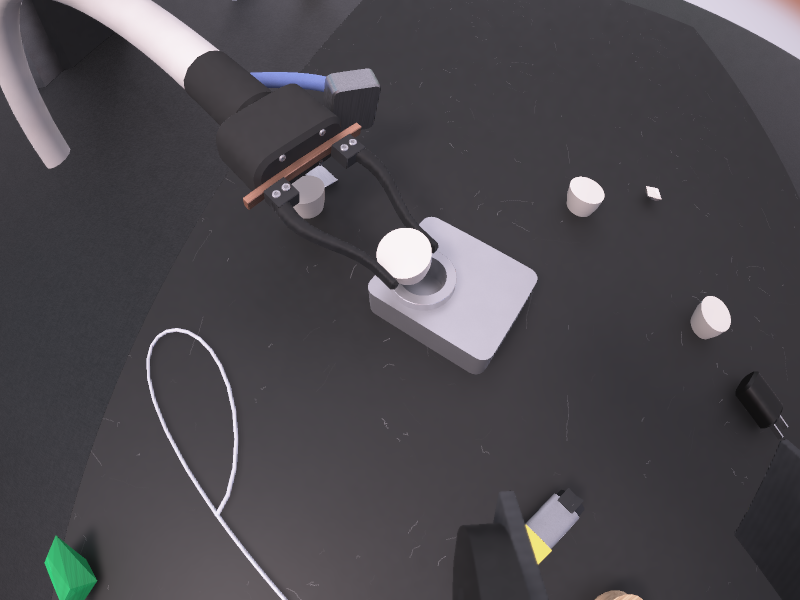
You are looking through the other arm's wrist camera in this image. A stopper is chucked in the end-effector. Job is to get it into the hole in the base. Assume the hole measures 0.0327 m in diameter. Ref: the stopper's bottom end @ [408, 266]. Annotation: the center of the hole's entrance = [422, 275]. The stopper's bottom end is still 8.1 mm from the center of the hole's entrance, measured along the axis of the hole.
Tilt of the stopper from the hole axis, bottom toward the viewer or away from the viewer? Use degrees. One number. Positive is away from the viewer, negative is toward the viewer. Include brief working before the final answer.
Bottom at [408, 266]
20 mm back along its center line: [404, 254]
If it were straight, that would be at [409, 248]
The difference has a component of 5.7 px toward the viewer
At about 1.29 px/mm, that's 5.7 / 1.29 = 4.4 mm
Its upper end leans asin(4.4 / 20) = 13° that way, so its bottom points away from the viewer
So: 13

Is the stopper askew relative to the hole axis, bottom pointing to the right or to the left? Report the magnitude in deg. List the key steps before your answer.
Bottom at [408, 266]
20 mm back along its center line: [404, 254]
If it were straight, that would be at [409, 248]
The difference has a component of 4.2 px to the left
At about 1.6 px/mm, that's 4.2 / 1.6 = 2.6 mm
Its upper end leans asin(2.6 / 20) = 7° that way, so its bottom points to the right
So: right, 7°
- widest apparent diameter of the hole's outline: 48 px
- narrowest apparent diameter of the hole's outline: 40 px
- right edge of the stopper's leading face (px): [428, 266]
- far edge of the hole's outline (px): [424, 255]
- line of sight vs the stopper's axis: 23°
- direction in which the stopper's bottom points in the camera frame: [0.14, 0.30, 0.94]
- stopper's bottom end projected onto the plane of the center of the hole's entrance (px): [408, 273]
